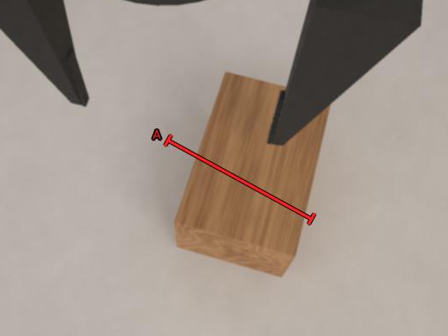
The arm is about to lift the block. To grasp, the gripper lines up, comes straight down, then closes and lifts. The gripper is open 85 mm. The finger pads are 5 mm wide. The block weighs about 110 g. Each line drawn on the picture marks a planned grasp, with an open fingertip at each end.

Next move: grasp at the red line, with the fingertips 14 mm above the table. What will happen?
It's held firmly, and lifts cleanly.
